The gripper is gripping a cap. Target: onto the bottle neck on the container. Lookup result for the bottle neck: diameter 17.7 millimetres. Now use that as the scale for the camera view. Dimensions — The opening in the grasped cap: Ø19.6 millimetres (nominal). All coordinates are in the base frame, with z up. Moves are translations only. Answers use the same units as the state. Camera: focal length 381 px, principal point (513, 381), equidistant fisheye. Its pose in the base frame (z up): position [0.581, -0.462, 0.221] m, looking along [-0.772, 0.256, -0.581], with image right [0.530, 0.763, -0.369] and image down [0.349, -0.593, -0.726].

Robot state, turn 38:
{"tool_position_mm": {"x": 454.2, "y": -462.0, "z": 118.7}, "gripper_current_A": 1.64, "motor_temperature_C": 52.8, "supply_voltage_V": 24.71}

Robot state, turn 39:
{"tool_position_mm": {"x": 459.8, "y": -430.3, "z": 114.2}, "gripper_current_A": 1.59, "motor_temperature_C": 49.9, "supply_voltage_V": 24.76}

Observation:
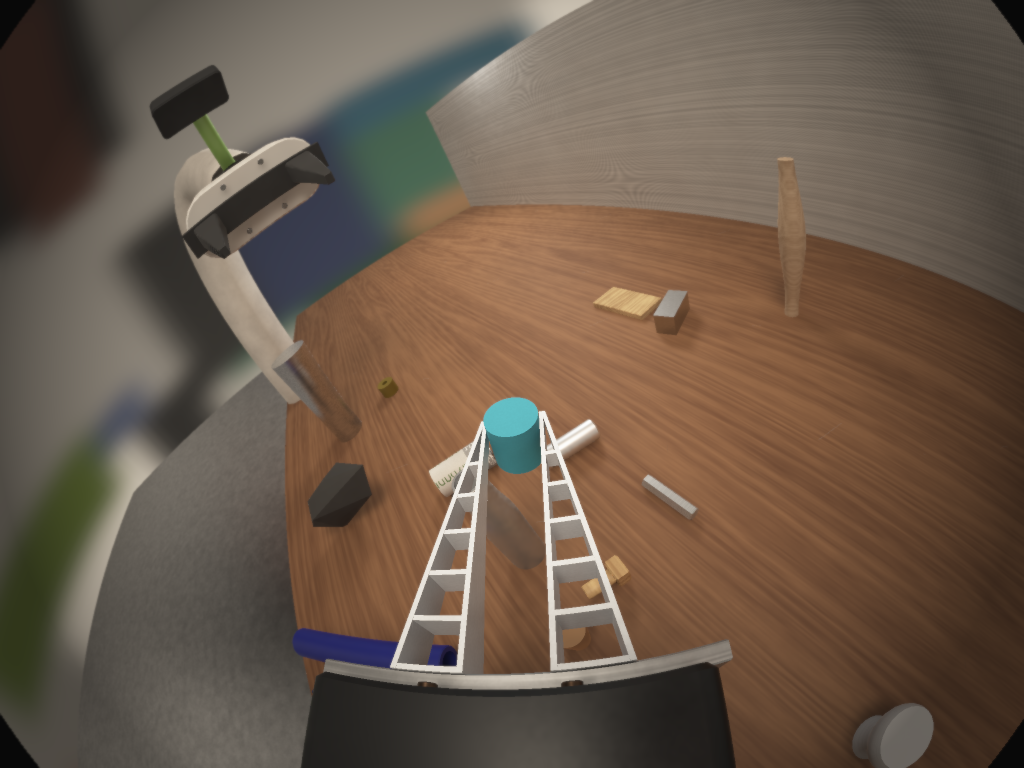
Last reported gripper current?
1.59 A
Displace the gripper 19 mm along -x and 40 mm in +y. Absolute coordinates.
{"x": 440.8, "y": -390.3, "z": 114.2}
